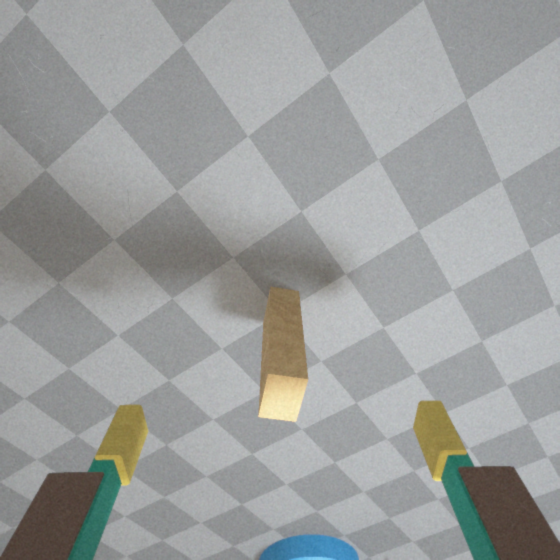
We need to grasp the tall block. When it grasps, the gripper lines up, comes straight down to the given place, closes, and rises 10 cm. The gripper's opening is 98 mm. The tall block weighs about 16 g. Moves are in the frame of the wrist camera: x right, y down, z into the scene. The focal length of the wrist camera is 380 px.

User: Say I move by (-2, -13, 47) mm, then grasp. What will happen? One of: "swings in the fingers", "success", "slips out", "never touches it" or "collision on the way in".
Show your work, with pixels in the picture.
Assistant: Open fingertips: (176, 355) and (377, 353)
Their height above the table: 35 mm
Way in: clear.
The fingers overlap it by 34 mm from their tips.
Width at the pads: 17 mm
Once gripped, the pads press on it head-on.
Weight: about 16 g
Center of mass: (281, 345), 6 mm horizontally from the middle of where it's gripped
The pads can hold that.
Answer: success
